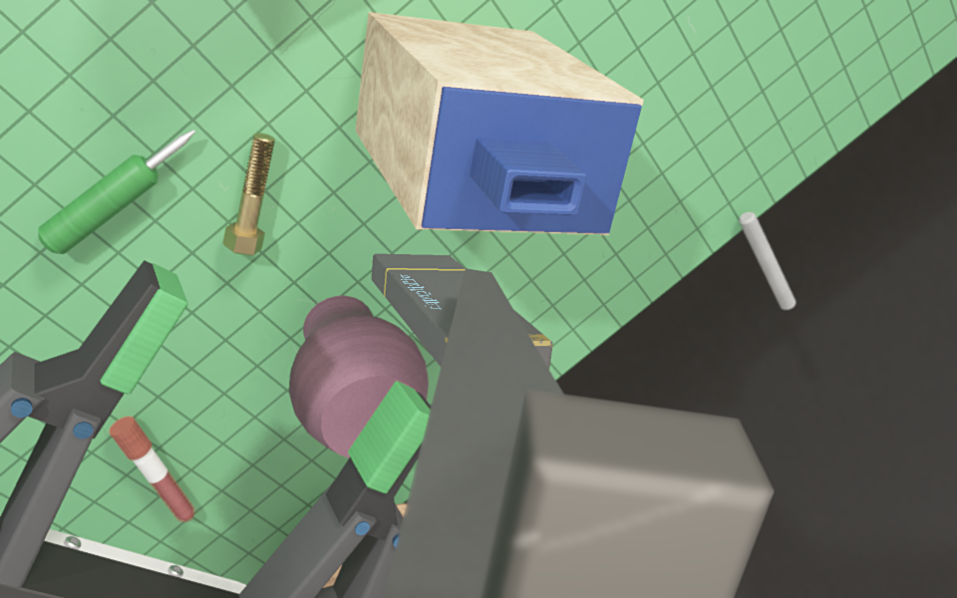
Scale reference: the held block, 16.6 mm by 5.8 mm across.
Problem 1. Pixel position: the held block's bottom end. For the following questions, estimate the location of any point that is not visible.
[410, 267]
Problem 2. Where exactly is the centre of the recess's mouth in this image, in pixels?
[544, 193]
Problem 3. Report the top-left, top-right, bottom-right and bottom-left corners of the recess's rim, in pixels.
[515, 180], [577, 183], [571, 206], [510, 204]
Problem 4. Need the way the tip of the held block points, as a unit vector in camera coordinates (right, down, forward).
[-0.33, -0.30, 0.90]
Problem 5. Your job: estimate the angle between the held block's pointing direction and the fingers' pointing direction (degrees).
20 degrees
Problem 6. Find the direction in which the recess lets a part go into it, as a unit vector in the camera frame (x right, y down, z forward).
[-0.31, -0.47, 0.82]
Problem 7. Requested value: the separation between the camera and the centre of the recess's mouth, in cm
22.9 cm
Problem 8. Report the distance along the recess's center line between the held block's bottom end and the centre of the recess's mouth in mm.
38.5 mm
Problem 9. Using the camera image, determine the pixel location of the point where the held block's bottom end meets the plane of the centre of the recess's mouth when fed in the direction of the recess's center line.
[371, 196]
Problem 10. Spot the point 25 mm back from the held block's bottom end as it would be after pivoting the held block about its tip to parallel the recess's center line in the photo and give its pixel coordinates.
[444, 328]
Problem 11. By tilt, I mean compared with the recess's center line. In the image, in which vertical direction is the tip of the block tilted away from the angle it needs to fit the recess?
Down
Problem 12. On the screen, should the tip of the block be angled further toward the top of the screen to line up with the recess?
Yes
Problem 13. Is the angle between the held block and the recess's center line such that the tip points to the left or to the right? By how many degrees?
left, 2 degrees
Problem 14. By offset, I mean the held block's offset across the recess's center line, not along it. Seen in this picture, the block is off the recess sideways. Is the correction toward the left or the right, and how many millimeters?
Toward the right, 45.1 mm
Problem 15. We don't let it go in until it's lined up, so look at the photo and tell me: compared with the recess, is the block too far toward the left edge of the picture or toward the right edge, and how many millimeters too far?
Toward the left edge, 45.1 mm
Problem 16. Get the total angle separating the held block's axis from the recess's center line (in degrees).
11 degrees
